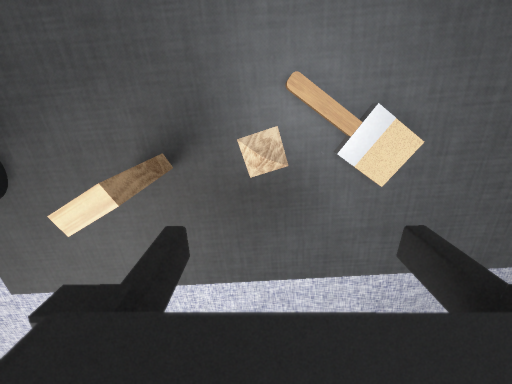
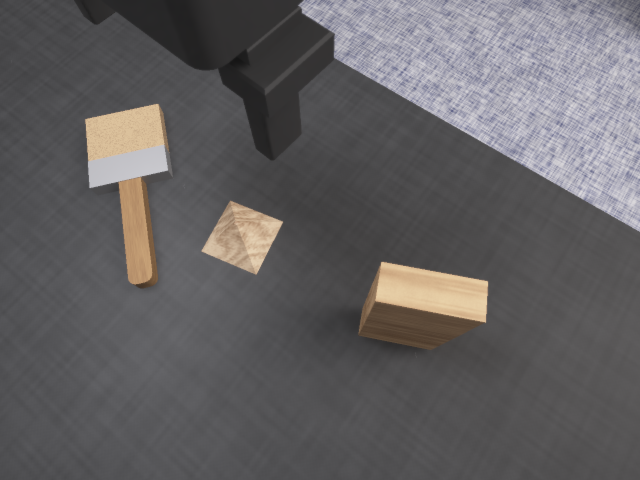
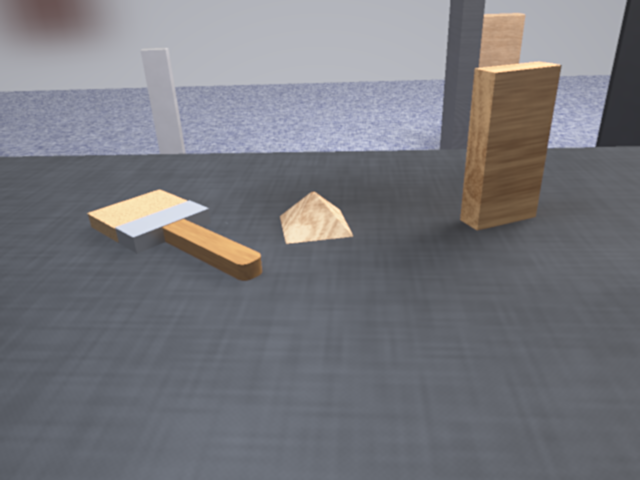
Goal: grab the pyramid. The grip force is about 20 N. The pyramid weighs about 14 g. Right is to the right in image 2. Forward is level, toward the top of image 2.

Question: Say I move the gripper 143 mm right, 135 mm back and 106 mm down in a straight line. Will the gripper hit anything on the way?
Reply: Yes.
